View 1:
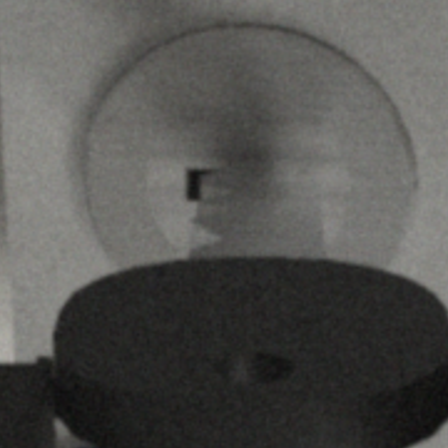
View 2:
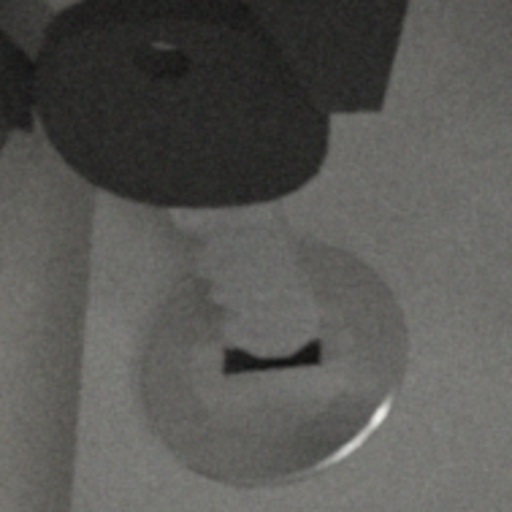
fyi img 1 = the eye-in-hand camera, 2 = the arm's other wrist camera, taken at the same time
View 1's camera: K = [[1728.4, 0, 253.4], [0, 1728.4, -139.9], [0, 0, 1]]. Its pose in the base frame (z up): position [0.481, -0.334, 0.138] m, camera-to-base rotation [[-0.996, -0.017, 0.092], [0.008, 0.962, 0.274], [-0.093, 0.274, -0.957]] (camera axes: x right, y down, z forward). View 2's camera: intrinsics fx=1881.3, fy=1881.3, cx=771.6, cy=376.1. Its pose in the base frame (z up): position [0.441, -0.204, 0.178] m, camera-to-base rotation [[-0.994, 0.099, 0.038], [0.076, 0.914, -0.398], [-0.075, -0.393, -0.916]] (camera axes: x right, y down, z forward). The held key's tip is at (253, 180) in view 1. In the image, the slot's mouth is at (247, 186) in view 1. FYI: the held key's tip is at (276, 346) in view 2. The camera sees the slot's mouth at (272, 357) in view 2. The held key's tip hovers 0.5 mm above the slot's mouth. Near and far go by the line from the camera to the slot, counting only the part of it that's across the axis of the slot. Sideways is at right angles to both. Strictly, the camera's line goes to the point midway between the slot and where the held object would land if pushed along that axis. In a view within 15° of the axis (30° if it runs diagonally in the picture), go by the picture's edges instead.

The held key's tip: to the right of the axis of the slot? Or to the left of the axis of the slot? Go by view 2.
right
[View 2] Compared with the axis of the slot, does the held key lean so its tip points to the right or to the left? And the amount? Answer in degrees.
left, 10°
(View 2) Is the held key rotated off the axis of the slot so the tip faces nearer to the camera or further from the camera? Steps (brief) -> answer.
Tip at (276, 346)
30 mm back along its center line: (193, 124)
If it were straight, that would be at (151, 185)
The difference has a component of 30.8 px further from the camera
At about 10.89 px/mm, that's 30.8 / 10.89 = 2.8 mm
Its tail end leans asin(2.8 / 30) = 5° that way, so its tip points nearer to the camera
=> nearer
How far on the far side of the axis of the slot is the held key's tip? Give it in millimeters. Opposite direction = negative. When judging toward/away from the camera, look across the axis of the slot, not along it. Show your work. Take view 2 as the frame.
View 2: tip at (276, 346), slot at (272, 357)
View 1: tip at (253, 180), slot at (247, 186)
Let g be the gap along the axis, d the offset away from view 2's camera, and s the offset to the right in view 2
s ≈ 0.8 mm
In view 2 it looks 0.5 mm out along the axis: 0.51 g + 0.86 d = 0.5
In view 1 it looks -0.5 mm out along the axis: 0.46 g - 0.61 d - 0.64 s = -0.5
Solving: g = 0.4 mm, d = 0.3 mm
=> 0.3
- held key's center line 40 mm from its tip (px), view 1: (253, 411)
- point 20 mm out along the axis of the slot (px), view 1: (216, 335)
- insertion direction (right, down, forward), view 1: [0.09, -0.27, 0.96]
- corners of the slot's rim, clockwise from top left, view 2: (223, 348), (321, 338), (321, 365), (222, 375)
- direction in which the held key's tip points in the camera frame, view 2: [-0.01, 0.56, 0.83]
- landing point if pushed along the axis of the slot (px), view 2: (277, 348)
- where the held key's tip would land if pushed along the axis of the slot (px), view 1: (254, 177)
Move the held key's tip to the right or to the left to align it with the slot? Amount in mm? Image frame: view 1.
left, 0.3 mm
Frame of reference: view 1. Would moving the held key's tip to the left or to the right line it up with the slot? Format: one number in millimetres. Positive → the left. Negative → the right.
0.3
